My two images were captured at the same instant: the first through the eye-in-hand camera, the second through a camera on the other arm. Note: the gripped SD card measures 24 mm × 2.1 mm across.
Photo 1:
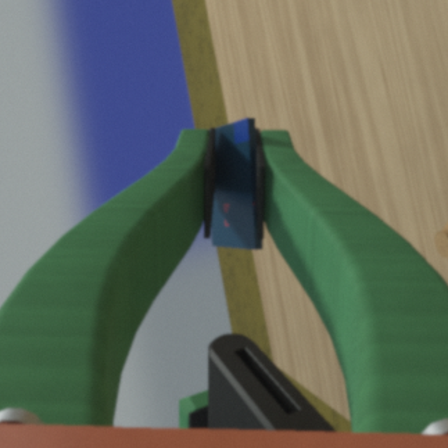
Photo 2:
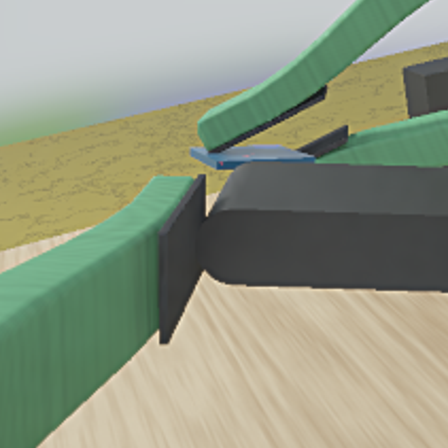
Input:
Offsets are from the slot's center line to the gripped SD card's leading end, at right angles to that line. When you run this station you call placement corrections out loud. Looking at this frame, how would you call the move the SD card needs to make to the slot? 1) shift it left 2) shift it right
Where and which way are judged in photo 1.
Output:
2

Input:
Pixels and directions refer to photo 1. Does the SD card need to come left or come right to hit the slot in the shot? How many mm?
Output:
Right, 8 mm

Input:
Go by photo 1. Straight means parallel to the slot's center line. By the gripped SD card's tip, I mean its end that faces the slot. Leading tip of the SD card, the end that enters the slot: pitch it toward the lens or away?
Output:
Away

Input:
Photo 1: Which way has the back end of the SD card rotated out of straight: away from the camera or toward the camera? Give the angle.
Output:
Away from the camera, 22°

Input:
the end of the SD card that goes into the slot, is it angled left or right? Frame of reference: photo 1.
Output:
right

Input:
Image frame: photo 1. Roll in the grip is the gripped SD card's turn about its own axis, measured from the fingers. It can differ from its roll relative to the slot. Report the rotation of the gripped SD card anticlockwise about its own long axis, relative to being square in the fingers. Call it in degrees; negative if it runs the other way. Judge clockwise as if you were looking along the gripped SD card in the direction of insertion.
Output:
+28

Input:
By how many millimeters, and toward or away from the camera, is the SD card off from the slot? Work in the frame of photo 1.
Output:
13 mm away from the camera.
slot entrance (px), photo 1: (264, 378)
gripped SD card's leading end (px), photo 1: (235, 247)
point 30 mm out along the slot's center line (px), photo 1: (267, 266)
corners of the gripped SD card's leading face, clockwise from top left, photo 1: (212, 246), (218, 245), (263, 249), (255, 250)
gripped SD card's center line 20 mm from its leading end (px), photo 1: (231, 169)
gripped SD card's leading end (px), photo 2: (267, 163)
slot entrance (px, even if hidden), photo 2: (329, 198)
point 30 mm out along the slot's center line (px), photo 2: (333, 163)
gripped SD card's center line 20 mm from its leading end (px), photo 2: (246, 154)
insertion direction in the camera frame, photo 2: [-0.02, 0.19, -0.98]
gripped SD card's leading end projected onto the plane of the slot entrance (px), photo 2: (253, 196)
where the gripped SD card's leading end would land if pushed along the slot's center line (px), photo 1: (234, 343)
